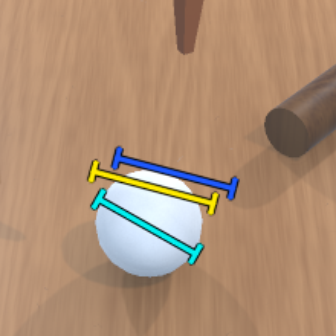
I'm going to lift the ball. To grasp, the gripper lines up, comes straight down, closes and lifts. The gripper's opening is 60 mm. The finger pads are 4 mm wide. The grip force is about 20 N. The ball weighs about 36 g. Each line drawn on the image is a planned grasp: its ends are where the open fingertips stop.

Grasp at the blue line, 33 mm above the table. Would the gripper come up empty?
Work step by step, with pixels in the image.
Open fingertips: (117, 158) and (232, 188)
Way in: clear.
Between the pads: nothing. They close 5 mm to the side of it.
Answer: Yes
